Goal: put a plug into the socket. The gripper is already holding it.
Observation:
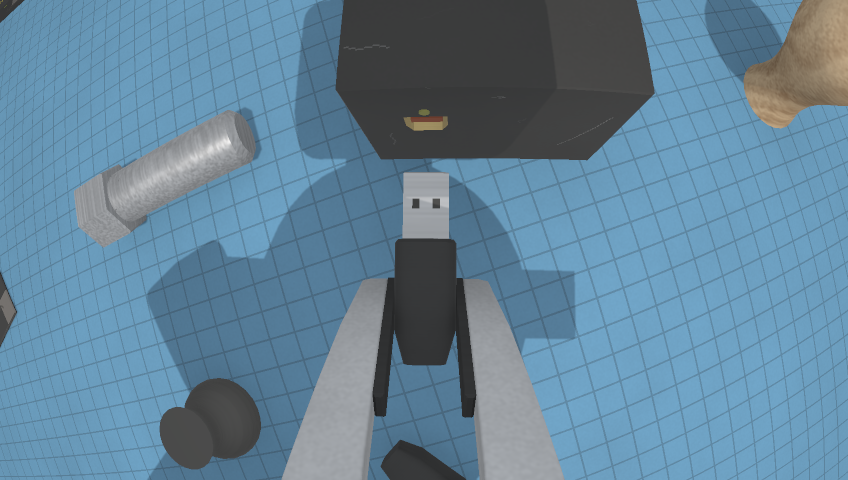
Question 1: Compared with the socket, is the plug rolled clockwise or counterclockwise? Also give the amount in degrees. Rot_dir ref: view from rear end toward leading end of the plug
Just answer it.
Clockwise, 4 degrees
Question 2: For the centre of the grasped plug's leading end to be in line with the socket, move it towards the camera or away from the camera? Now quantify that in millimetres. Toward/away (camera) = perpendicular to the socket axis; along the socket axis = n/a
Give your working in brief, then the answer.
Leading end at [426, 176], socket at [426, 123]
Gap along the axis ≈ 12.0 mm
Pushed straight in, it lands at [426, 115]
Its miss has a component of 7.8 px towards the camera
Scale that way ≈ 1.8 px/mm
Offset = 7.8 / 1.8 = 4.3 mm
=> Away, 4.3 mm
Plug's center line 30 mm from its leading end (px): [424, 341]
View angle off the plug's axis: 76 degrees
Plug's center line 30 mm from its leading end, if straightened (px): [424, 341]
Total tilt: 0 degrees
